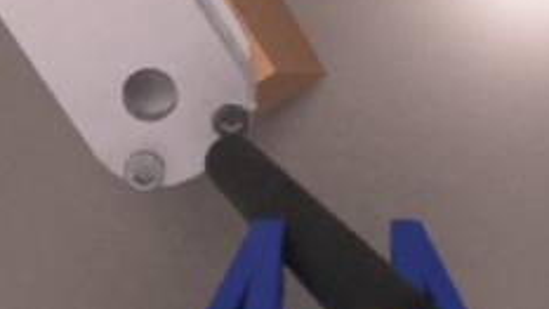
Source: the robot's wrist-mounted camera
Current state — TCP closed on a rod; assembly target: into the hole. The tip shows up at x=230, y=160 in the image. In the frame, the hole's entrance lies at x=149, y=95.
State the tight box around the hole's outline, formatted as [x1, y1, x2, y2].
[121, 68, 177, 121]

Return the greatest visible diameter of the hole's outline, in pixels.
56

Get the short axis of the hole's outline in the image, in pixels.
54

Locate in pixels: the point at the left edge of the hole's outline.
x=121, y=91

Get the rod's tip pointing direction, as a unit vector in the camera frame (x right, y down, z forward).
[-0.33, -0.09, 0.94]

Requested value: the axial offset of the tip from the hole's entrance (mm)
8.0

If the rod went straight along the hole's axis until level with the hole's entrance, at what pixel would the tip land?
x=230, y=143

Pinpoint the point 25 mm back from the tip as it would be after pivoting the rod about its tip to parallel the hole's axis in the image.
x=228, y=224

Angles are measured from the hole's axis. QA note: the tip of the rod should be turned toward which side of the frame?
Right

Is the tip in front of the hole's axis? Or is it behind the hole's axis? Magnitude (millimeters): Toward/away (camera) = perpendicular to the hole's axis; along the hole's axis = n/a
6.2 mm behind

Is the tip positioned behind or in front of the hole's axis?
behind

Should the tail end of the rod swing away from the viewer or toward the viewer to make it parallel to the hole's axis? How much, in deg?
7 degrees away

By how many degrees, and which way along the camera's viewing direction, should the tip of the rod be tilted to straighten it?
7° toward the camera
